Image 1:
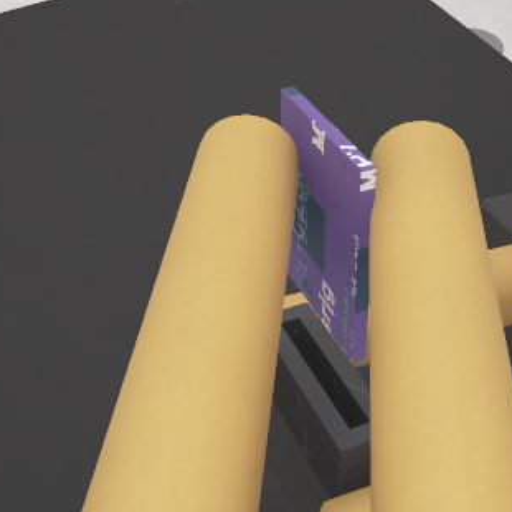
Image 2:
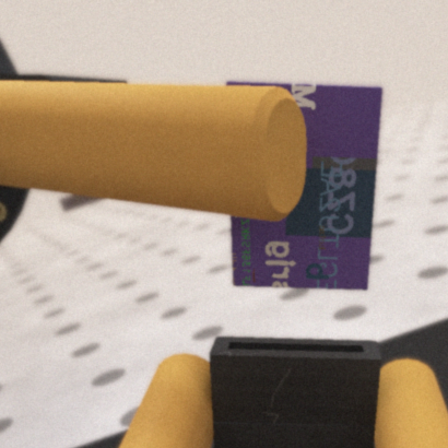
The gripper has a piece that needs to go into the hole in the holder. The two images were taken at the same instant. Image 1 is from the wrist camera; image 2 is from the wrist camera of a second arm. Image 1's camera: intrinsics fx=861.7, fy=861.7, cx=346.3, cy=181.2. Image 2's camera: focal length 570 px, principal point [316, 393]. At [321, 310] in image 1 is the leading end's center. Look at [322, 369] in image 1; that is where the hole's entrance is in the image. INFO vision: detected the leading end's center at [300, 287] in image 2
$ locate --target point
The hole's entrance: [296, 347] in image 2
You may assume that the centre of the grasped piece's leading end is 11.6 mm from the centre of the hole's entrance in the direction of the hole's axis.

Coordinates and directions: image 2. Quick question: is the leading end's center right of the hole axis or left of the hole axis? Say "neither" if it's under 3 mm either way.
neither

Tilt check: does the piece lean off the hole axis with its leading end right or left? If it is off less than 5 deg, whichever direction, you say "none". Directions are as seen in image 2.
none

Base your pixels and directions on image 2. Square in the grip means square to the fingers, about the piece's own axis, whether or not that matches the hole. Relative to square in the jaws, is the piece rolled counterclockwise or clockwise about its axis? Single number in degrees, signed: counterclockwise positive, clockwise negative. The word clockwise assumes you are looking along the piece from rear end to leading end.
+28.3

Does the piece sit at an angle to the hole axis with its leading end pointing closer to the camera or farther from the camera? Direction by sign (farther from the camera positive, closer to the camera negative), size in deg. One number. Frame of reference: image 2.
0.0
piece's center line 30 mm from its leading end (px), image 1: [324, 137]
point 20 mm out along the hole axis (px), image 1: [324, 269]
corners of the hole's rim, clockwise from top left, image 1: [280, 323], [298, 317], [370, 421], [349, 429]
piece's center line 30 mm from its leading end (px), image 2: [304, 98]
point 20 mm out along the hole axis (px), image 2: [298, 239]
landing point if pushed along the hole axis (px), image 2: [299, 347]
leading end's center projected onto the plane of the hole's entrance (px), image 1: [320, 366]
